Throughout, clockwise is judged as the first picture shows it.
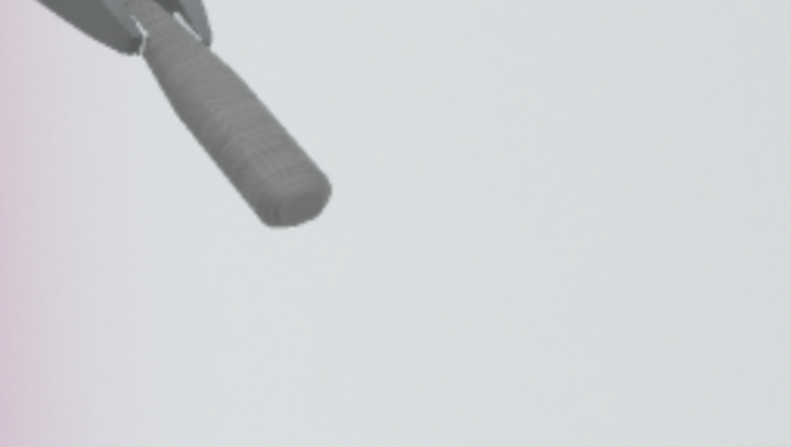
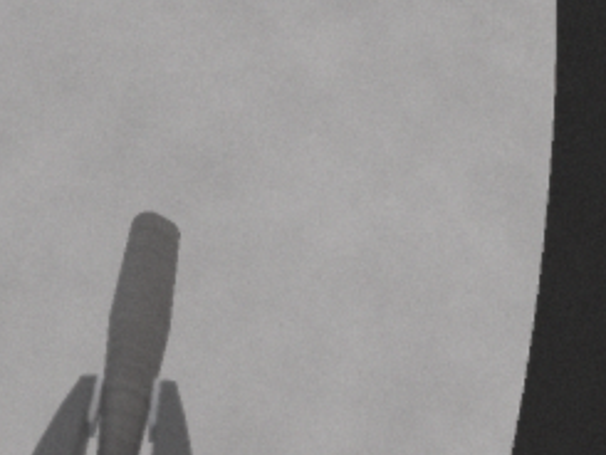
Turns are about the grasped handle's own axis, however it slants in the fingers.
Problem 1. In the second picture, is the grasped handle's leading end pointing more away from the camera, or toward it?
Away

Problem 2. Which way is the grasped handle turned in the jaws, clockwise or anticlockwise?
Anticlockwise

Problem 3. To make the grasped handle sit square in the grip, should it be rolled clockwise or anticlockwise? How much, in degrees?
29.4° clockwise
